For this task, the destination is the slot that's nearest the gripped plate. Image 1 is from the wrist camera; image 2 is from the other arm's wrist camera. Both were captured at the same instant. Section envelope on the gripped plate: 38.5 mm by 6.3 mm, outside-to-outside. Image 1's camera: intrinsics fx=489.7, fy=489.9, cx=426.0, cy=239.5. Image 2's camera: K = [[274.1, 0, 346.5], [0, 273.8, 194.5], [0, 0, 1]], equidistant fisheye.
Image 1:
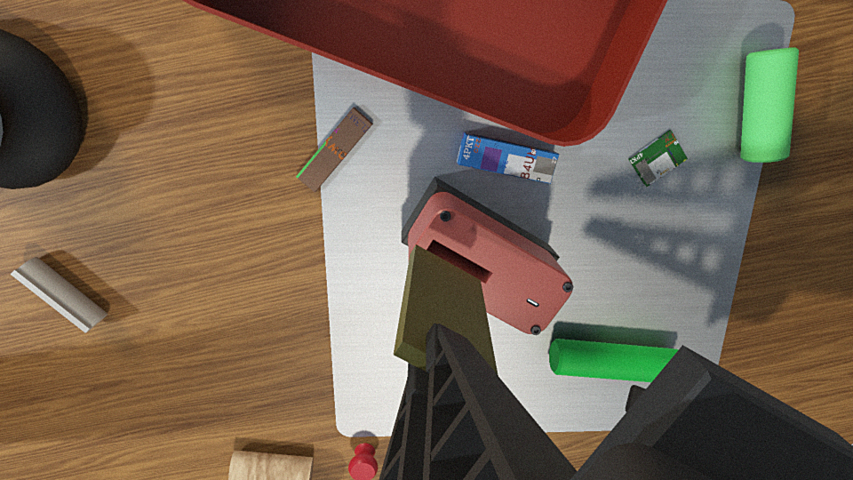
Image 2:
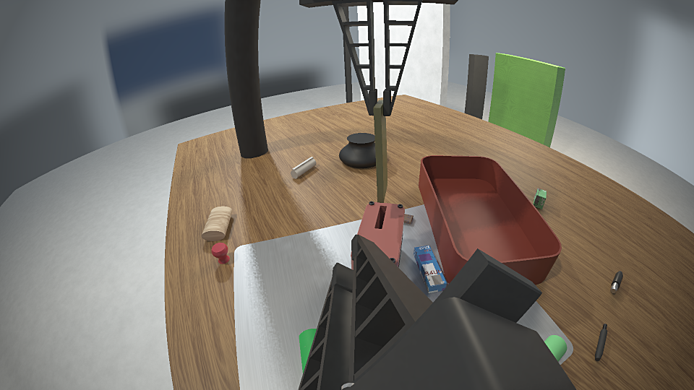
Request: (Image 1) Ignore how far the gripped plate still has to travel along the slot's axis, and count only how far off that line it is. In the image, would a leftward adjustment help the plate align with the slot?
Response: No
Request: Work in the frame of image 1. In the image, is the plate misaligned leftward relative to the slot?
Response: Yes
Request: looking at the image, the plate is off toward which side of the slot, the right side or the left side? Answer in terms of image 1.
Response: the left side
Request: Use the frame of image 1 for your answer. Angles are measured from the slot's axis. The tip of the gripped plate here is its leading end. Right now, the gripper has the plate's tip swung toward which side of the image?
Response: Right
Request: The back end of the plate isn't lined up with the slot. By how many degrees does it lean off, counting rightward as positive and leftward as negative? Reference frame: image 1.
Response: -4°
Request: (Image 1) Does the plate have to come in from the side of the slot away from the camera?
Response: No
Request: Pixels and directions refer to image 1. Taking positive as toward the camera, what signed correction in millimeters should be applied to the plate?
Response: -7.9 mm
